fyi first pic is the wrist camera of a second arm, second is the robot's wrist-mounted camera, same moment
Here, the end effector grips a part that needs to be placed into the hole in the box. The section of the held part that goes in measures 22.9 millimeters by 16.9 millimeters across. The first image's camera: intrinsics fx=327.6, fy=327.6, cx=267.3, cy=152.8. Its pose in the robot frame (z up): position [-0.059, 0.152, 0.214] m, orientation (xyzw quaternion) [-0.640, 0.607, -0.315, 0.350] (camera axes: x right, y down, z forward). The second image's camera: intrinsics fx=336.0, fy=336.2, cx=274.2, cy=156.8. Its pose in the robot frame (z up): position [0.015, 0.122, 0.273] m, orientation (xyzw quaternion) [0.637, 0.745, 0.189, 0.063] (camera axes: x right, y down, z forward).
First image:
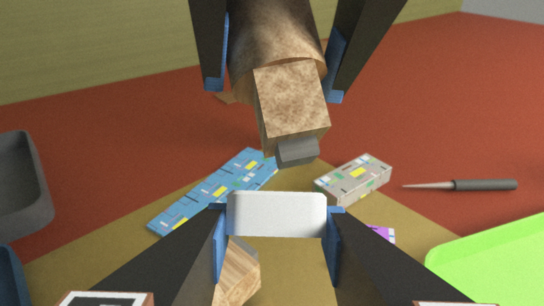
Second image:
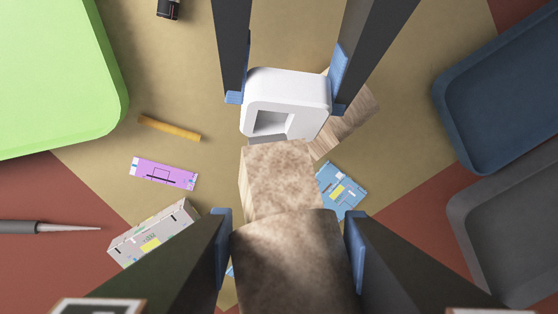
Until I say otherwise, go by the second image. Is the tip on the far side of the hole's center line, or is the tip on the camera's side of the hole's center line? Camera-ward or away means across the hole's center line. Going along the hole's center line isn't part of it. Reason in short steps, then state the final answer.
The second image: tip at [264, 145], hole at [272, 124]
The first image: tip at [297, 162], hole at [287, 195]
Let g be the gap along the axis, d the offset away from the second image's camera, and s the offset to the right in the second image
s ≈ -3.6 mm
In the second image it looks 10.0 mm out along the axis: 0.87 g + 0.5 d + 0.01 s = 10.0
In the first image it looks 14.7 mm out along the axis: 1.0 g - 0.07 d + 0.01 s = 14.7
Solving: g = 14.4 mm, d = -5.0 mm
So: camera's side
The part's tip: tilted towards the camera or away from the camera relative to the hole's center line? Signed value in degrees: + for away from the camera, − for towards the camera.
-2
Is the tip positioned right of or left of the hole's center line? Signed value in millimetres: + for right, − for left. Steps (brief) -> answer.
Tip at [264, 145], hole at [272, 124]
Gap along the axis ≈ 14.5 mm
Pushed straight in, it lands at [265, 118]
Its miss has a component of 7.4 px left
Scale that way ≈ 2.04 px/mm
Offset = 7.4 / 2.04 = 3.6 mm
So: -3.6
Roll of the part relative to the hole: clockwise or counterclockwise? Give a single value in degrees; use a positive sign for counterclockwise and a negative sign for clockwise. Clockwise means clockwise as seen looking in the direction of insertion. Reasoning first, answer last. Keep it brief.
Across its tip, its midline runs from [247, 148] to [280, 143]
Matched to the hole, that would run from [247, 147] to [280, 143]
So it's rolled about 2° counterclockwise
So: 2
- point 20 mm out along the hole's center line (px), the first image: [288, 152]
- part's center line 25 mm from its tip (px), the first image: [285, 111]
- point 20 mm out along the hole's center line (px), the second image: [271, 161]
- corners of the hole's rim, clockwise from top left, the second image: [258, 109], [295, 114], [284, 136], [252, 133]
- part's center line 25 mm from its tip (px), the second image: [275, 196]
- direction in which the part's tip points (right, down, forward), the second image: [-0.21, -0.91, 0.37]
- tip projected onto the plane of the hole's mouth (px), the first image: [297, 194]
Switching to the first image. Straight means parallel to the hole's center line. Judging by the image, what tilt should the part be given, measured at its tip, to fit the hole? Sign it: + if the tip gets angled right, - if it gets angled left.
-14°
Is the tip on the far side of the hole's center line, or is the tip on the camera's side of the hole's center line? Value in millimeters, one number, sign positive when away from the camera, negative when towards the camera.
-4.1
